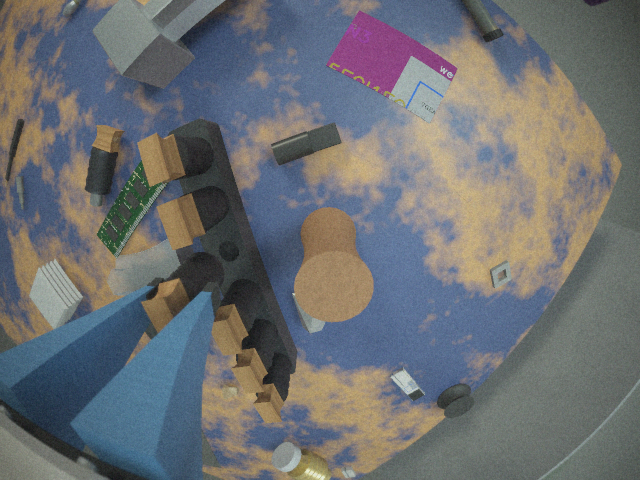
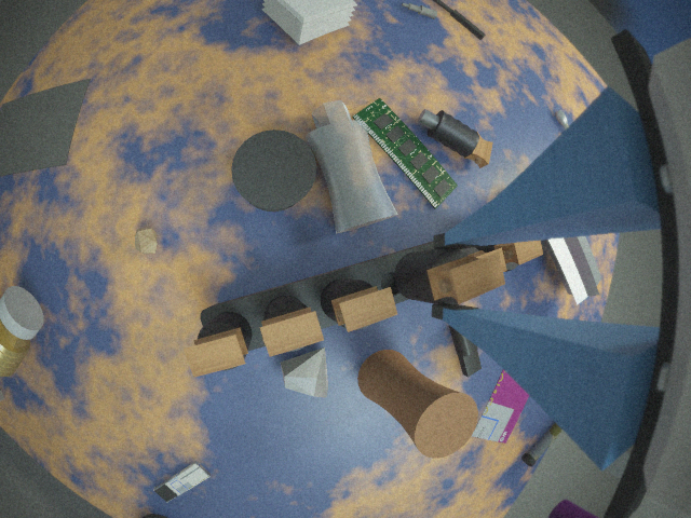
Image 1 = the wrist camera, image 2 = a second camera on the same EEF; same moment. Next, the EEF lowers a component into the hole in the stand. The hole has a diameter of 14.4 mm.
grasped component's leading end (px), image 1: (211, 263)
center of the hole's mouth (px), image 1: (228, 251)
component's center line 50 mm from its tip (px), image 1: (178, 304)
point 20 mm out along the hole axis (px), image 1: (219, 262)
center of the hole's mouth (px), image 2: (392, 283)
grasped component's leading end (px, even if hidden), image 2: (406, 275)
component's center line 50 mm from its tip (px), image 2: (455, 276)
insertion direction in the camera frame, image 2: [-0.24, 0.06, 0.97]
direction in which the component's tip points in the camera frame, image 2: [-0.23, 0.04, 0.97]
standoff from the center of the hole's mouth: 21.1 mm
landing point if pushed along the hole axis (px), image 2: (392, 275)
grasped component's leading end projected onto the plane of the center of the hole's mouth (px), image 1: (221, 251)
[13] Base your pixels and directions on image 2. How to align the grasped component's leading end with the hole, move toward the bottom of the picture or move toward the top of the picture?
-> down
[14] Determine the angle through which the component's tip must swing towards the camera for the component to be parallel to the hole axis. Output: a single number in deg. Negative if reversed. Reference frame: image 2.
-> 1
